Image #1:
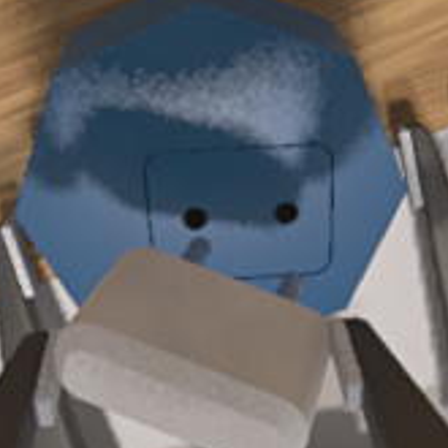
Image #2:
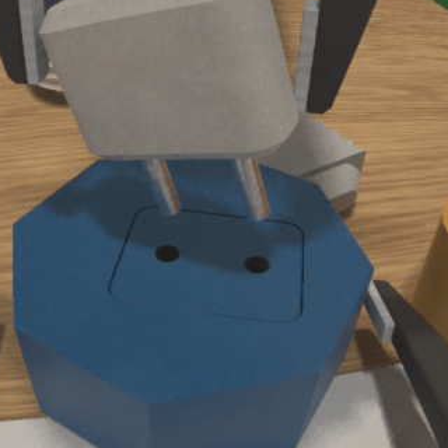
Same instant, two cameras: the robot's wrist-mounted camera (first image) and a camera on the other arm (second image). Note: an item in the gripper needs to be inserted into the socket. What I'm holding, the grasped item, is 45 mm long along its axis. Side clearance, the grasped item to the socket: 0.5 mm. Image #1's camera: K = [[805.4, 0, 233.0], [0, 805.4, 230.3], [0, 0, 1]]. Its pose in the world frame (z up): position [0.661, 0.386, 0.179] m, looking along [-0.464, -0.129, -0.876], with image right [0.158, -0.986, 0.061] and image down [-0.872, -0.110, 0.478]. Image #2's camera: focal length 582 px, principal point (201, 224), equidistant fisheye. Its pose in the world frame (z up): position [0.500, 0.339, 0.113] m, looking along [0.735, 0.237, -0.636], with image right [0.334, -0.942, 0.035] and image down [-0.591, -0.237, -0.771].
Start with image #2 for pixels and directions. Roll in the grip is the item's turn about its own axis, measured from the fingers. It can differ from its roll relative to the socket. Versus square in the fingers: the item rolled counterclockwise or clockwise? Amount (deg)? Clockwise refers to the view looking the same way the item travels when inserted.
16 deg clockwise

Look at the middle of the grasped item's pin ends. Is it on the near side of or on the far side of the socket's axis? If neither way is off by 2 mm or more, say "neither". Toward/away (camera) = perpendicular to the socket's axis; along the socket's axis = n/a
Near side

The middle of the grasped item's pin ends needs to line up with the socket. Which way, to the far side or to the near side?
Far side

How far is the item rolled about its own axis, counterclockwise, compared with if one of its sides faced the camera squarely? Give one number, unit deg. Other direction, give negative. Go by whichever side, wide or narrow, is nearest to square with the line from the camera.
-35

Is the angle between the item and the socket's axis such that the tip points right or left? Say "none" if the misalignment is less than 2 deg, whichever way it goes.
Right

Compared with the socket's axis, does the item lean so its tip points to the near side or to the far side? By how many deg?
3 deg to the near side

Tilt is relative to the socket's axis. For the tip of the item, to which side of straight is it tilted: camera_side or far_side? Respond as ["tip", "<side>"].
["tip", "camera_side"]

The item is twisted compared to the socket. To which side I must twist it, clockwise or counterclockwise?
Counterclockwise

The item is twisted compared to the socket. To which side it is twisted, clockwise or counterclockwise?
Clockwise

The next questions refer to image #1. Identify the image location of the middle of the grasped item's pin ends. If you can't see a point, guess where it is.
(246, 262)

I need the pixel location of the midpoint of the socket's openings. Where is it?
(241, 216)

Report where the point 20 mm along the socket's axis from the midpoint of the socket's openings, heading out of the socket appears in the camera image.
(248, 265)

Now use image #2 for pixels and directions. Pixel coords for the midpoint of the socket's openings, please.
(211, 259)

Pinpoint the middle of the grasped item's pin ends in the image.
(213, 213)

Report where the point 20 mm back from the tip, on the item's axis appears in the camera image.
(182, 122)

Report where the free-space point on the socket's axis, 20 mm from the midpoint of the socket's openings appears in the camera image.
(216, 181)

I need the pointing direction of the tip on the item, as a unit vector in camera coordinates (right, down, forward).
[0.28, 0.79, 0.55]

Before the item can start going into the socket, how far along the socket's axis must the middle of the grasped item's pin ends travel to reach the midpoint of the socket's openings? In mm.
14.3 mm

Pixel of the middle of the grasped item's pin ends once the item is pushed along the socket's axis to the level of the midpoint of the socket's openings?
(210, 268)

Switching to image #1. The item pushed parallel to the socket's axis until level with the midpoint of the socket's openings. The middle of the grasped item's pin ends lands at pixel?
(241, 227)
